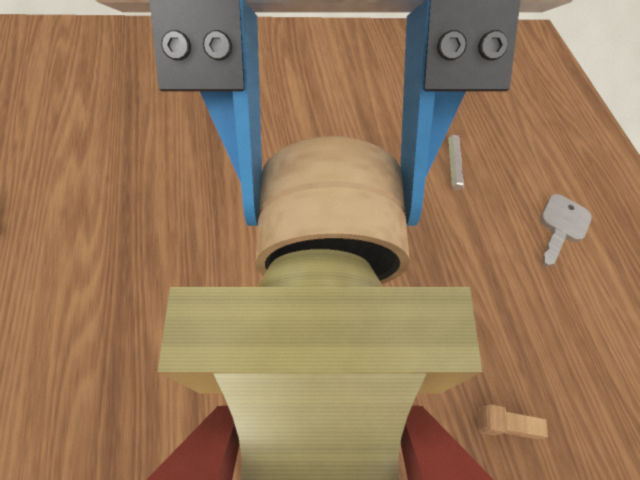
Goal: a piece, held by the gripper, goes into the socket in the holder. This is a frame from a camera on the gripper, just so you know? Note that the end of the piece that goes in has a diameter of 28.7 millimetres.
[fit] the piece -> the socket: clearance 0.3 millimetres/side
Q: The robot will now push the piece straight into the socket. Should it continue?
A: Not yet. Move the piece 2.9 mm right. Then guide it straight in.
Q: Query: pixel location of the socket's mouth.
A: (332, 266)
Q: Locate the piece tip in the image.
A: (319, 269)
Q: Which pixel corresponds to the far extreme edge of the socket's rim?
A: (331, 287)
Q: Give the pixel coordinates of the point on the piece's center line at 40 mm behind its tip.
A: (319, 460)
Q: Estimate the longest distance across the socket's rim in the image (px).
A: 127 px
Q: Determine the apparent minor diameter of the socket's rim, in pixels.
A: 47 px
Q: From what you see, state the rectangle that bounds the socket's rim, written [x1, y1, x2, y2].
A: [269, 240, 395, 287]
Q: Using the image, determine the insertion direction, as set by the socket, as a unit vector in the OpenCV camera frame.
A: [0.00, -0.91, 0.42]
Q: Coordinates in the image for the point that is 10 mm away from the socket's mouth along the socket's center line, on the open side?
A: (332, 308)
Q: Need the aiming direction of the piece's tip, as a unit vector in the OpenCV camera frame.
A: [0.00, -0.91, 0.42]
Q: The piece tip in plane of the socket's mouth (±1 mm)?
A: yes
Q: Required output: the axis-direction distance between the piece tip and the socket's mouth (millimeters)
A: 0.5 mm
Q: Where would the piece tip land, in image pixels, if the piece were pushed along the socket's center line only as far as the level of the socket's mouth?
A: (319, 267)
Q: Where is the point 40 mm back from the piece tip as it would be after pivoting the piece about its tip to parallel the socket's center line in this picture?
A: (319, 460)
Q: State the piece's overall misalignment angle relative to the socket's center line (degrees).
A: 0°
